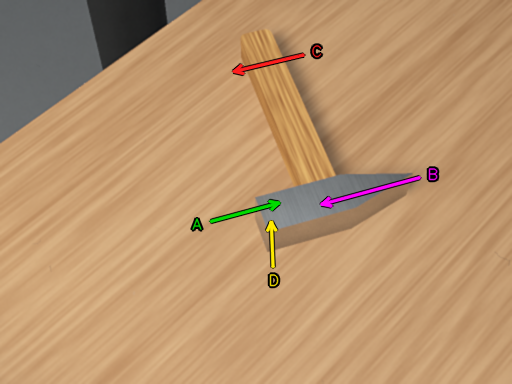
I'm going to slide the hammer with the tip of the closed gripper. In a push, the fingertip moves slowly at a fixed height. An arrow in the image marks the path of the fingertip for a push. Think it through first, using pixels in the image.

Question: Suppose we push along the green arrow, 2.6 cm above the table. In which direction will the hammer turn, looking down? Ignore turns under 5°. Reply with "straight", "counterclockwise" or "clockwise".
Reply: Center of mass: (318, 199)
Path: (211, 221) to (278, 203)
The line of the push goes through the center of mass.
That leaves almost no lever to turn it.
Answer: straight
